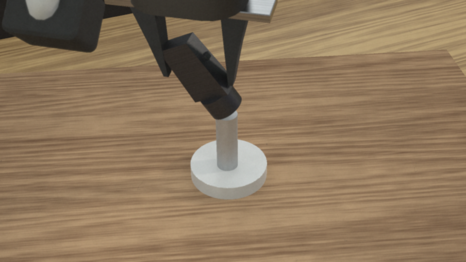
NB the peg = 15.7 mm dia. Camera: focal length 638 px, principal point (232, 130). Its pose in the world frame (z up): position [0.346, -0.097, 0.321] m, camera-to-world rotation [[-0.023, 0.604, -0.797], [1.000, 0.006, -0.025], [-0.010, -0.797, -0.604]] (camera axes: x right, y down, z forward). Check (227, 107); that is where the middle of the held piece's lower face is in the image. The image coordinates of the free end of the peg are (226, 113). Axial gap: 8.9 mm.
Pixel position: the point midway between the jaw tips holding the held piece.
(199, 78)

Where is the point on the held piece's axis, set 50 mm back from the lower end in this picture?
(185, 54)

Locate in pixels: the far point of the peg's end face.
(226, 107)

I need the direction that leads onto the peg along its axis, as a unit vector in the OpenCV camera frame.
[0.01, 0.80, 0.60]

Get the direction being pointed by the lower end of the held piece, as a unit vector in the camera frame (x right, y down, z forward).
[0.54, 0.67, 0.51]

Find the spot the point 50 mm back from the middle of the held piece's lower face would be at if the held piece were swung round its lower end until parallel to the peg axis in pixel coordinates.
(226, 43)

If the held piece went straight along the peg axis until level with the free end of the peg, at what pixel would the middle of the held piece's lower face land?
(227, 117)

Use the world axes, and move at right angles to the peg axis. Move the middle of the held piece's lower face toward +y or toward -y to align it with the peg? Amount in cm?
-y, 0.1 cm

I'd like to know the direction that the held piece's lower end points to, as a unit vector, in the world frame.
[-0.02, 0.53, -0.85]

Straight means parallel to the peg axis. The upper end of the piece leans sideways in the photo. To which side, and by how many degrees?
Left, 32°

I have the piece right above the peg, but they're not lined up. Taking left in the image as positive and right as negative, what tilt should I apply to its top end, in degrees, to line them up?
-32°

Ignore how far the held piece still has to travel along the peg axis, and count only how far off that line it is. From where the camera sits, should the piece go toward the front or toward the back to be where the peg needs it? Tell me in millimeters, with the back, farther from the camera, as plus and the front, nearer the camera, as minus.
+4 mm

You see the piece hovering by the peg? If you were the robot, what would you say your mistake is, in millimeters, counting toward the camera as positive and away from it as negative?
+4 mm

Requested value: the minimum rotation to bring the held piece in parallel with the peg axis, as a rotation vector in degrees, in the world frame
[-32, -1, 0]
